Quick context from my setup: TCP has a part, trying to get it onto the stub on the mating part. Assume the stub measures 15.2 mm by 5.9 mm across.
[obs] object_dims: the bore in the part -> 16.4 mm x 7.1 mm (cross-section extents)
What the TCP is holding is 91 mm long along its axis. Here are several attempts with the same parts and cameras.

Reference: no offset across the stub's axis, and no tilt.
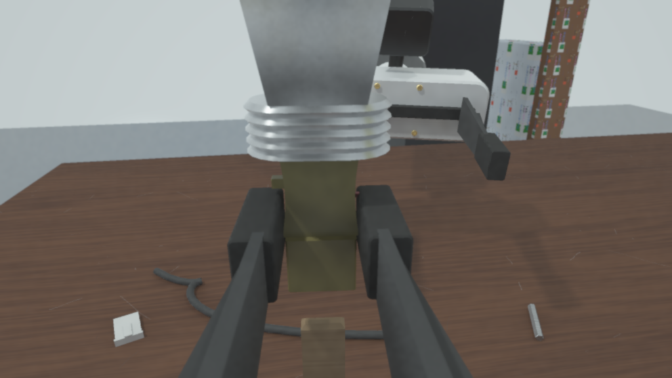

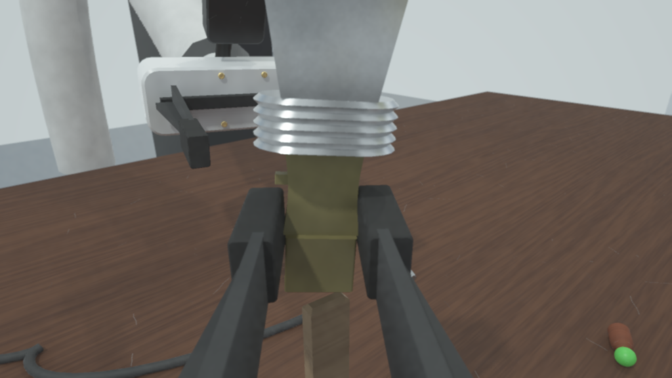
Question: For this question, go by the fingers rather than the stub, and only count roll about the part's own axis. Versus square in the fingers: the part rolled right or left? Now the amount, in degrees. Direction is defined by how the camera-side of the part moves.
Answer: Right, 2°
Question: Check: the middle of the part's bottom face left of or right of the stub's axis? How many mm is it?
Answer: Left, 2.5 mm
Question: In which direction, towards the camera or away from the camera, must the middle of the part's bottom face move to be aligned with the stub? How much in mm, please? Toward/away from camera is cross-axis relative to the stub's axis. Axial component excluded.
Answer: Towards, 0.8 mm
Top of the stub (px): [325, 299]

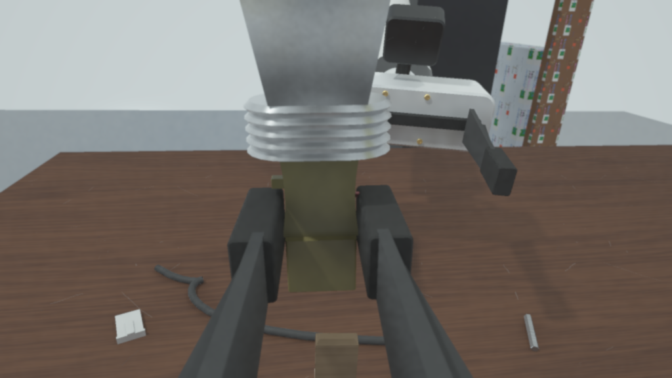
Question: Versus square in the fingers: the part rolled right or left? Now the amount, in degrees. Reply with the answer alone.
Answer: 0°
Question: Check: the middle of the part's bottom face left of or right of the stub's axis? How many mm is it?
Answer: Left, 5.8 mm
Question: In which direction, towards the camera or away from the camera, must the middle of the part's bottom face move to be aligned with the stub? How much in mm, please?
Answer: Away, 0.6 mm
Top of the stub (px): [336, 335]

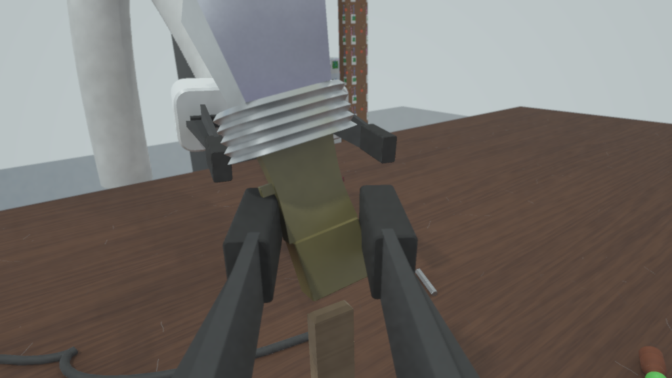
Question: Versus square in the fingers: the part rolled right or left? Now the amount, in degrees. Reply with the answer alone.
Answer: Right, 21°
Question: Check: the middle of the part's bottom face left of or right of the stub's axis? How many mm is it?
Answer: Right, 2.8 mm
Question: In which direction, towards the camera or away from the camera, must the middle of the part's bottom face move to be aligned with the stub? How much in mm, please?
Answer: Away, 6.1 mm
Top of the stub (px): [330, 307]

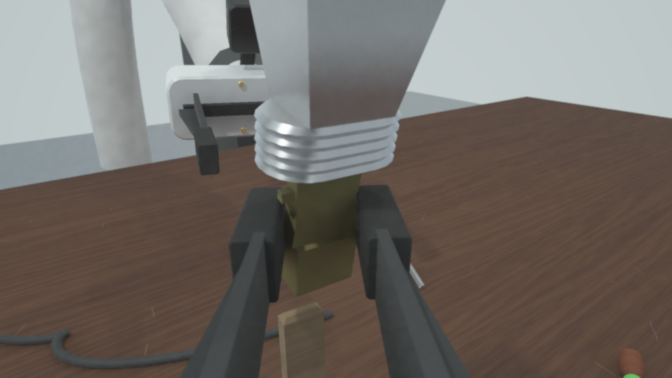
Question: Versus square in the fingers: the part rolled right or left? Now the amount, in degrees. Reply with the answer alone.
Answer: Right, 29°
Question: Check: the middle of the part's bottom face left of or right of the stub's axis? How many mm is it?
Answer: Right, 5.7 mm
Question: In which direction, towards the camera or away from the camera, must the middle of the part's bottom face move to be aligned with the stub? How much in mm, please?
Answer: Towards, 0.4 mm
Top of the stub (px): [300, 309]

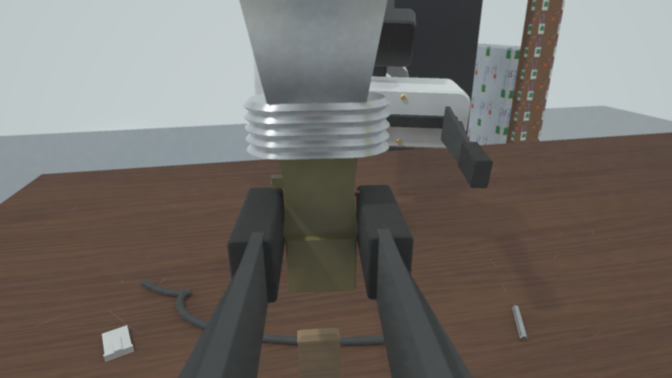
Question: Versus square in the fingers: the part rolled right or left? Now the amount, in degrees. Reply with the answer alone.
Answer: 0°
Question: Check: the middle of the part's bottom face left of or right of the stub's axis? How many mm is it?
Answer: Right, 1.8 mm
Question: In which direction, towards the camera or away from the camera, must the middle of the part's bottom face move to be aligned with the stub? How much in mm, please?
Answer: Away, 2.9 mm
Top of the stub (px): [318, 331]

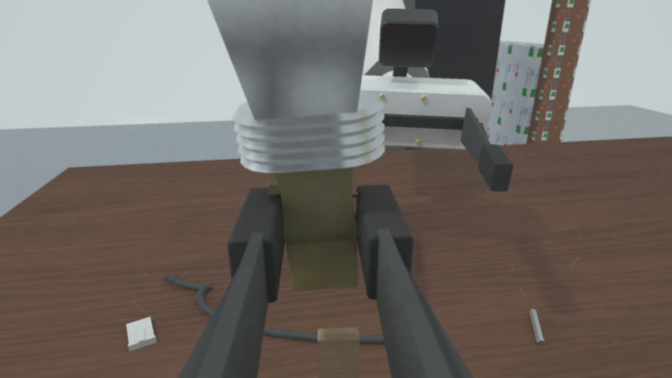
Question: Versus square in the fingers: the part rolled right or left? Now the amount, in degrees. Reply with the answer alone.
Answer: Left, 1°
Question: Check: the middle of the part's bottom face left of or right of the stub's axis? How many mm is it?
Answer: Left, 4.1 mm
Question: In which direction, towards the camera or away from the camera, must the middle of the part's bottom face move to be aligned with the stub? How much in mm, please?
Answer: Away, 3.1 mm
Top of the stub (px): [338, 330]

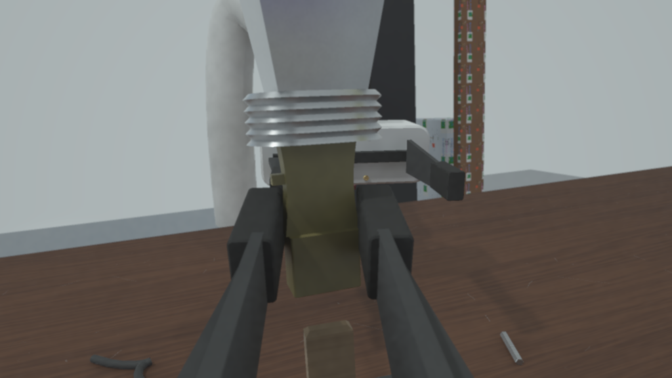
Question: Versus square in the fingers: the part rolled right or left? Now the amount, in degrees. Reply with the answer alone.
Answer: Right, 16°
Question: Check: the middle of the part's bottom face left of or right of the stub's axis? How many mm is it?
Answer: Left, 0.5 mm
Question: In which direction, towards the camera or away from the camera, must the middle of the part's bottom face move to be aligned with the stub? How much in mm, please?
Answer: Towards, 3.2 mm
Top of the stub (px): [327, 325]
